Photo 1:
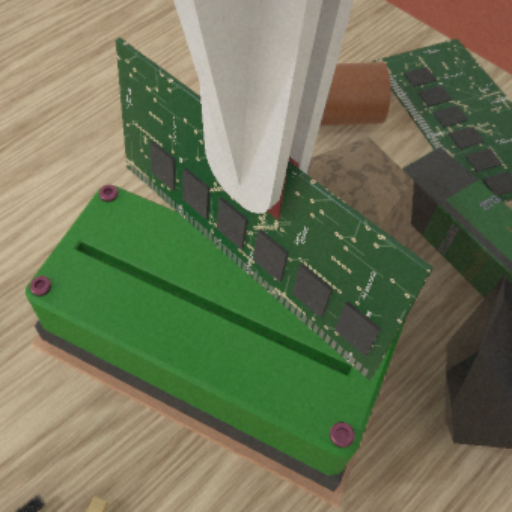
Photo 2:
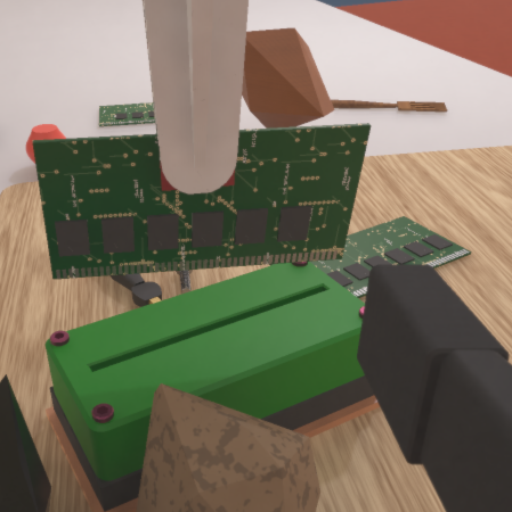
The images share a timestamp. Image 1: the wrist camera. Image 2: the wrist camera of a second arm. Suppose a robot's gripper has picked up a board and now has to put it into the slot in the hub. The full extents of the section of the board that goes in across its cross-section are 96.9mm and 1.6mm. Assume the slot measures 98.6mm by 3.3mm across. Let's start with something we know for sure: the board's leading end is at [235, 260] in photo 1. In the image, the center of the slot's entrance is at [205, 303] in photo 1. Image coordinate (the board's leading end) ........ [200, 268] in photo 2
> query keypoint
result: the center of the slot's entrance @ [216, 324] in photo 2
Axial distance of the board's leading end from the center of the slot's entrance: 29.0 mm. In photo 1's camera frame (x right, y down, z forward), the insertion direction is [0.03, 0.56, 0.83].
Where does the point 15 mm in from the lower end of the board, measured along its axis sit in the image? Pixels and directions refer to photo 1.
[239, 227]

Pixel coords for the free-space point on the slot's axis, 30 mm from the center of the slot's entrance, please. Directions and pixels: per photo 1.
[203, 256]

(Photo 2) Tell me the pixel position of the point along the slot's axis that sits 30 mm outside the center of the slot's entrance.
[216, 254]

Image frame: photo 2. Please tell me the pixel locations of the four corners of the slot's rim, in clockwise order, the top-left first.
[91, 364], [320, 285], [326, 289], [94, 369]

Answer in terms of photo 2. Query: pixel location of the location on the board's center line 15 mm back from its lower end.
[201, 230]

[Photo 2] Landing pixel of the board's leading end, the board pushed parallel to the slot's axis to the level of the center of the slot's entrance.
[201, 336]

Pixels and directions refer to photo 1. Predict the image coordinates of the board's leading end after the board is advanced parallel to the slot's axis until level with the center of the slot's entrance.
[232, 305]

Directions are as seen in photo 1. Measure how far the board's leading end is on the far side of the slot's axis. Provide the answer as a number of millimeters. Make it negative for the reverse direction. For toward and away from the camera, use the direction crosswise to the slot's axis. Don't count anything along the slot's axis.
-0.6

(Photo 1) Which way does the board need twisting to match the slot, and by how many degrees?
Counterclockwise, 20°

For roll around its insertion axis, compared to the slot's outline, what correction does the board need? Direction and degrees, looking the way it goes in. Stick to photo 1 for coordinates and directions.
Counterclockwise 20°

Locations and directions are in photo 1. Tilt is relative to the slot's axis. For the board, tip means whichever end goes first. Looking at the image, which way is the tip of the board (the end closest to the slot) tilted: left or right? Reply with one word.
left

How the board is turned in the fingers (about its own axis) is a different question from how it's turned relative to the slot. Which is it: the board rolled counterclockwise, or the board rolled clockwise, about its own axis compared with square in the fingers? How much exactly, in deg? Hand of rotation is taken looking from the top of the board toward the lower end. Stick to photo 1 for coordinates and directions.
1° counterclockwise

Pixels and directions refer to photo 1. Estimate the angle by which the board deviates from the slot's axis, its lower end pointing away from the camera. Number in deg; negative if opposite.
-5

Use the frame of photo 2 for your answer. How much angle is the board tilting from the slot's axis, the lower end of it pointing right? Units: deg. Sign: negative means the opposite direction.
-3

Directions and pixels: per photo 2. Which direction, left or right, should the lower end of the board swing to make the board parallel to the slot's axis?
Right
